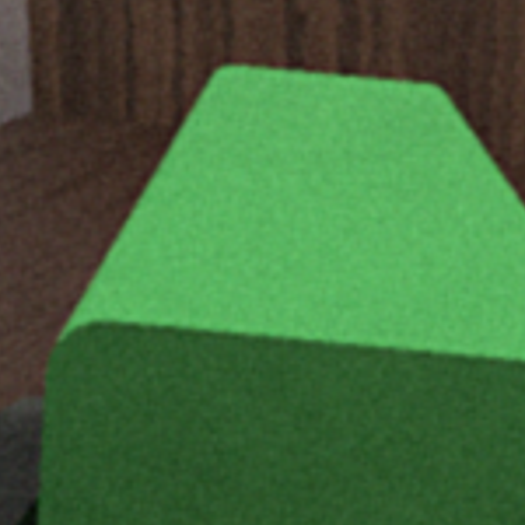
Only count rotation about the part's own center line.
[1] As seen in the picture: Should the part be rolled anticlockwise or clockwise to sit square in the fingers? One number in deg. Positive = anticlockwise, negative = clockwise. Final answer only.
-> 7

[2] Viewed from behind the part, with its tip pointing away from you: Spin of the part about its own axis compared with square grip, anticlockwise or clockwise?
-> clockwise

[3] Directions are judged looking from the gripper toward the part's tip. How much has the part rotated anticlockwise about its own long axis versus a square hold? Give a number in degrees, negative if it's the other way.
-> -7

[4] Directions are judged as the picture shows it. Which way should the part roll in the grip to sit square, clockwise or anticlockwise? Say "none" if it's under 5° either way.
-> anticlockwise
